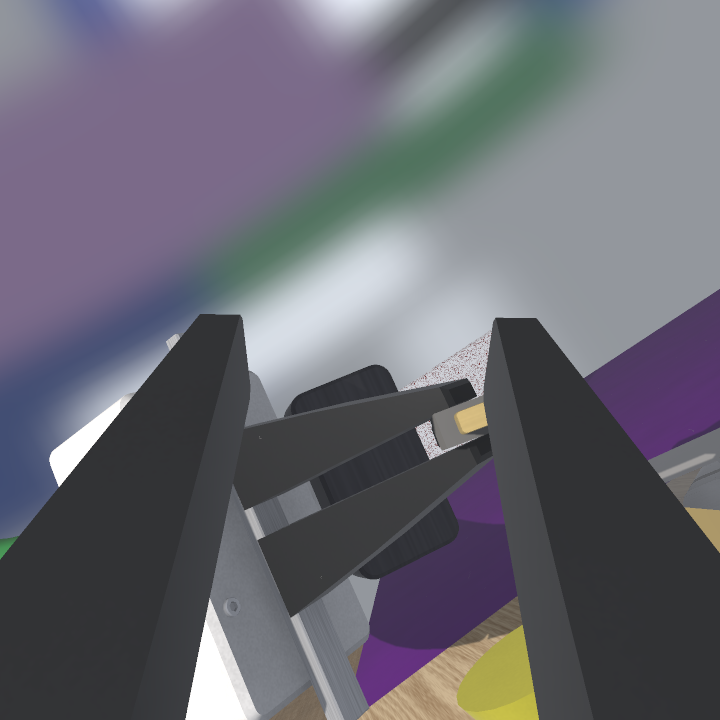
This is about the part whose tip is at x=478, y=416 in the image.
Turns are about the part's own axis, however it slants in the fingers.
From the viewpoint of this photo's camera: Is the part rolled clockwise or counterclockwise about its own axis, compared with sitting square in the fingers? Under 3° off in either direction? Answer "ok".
Clockwise
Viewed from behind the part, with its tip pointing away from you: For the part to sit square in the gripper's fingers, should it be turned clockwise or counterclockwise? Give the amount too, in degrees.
4° clockwise
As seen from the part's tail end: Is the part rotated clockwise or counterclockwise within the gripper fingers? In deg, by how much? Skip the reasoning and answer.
4° counterclockwise
